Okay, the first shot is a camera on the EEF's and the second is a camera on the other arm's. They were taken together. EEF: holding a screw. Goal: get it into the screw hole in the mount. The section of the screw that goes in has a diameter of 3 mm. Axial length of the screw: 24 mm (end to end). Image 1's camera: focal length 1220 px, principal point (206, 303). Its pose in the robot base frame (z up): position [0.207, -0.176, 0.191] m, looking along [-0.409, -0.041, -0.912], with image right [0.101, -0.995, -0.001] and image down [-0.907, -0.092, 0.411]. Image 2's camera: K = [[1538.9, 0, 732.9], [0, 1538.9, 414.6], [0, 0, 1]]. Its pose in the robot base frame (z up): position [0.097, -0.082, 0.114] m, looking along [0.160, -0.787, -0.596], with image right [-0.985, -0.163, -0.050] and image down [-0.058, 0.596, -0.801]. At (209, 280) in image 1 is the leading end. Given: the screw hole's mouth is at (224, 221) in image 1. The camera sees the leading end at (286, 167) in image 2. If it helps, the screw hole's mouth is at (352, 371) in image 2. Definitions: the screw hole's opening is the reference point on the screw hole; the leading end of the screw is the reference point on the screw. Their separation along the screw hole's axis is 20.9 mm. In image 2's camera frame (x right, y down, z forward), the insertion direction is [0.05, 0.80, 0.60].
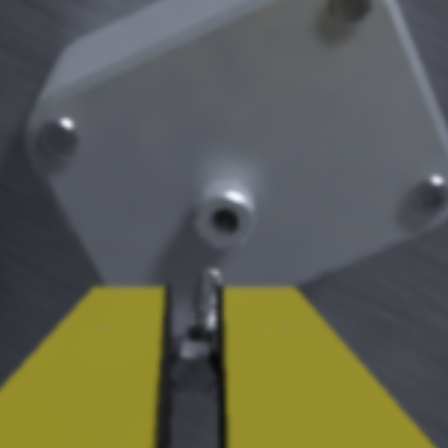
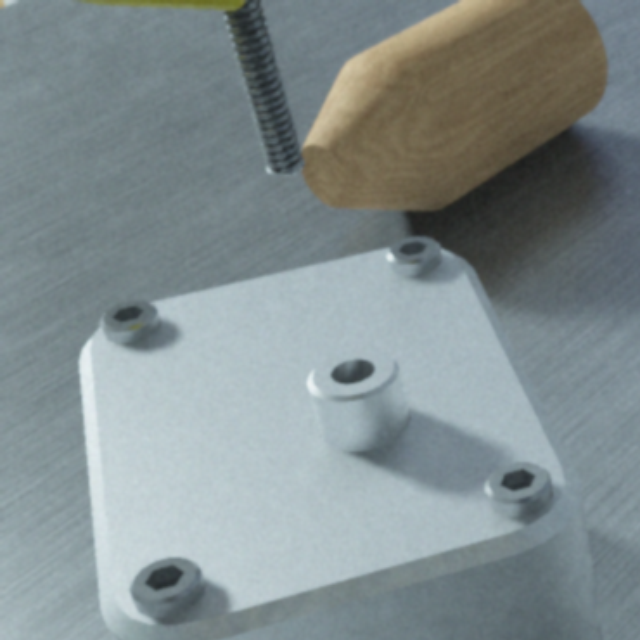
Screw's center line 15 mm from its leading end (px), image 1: (199, 336)
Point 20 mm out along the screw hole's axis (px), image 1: (226, 281)
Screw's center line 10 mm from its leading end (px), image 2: (253, 50)
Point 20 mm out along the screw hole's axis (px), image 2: (303, 165)
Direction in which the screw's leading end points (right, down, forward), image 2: [0.05, 0.76, 0.65]
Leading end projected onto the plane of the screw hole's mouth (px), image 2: (340, 385)
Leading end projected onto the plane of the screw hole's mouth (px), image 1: (209, 218)
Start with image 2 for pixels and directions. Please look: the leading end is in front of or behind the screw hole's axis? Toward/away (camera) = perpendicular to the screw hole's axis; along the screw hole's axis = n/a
In front
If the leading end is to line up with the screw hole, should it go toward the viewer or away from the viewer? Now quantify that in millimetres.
1.7 mm away
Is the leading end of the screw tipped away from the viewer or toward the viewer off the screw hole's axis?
Away
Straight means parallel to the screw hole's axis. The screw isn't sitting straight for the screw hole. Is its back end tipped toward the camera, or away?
Toward
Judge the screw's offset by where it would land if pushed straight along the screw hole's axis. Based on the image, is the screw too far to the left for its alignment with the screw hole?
Yes
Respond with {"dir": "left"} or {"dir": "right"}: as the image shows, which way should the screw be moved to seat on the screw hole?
{"dir": "right"}
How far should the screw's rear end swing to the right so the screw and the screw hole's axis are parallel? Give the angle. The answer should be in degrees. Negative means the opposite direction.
+1
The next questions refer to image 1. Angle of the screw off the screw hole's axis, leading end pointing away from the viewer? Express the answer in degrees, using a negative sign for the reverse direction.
0
